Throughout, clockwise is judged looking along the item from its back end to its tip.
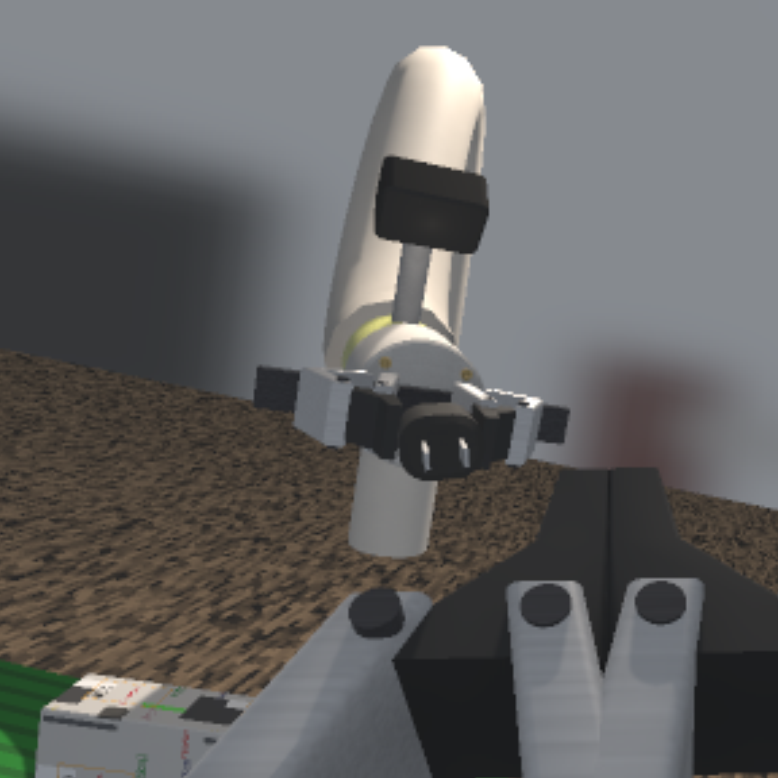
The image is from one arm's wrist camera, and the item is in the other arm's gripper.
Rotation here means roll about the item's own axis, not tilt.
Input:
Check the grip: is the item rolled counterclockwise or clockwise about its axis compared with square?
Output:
Clockwise
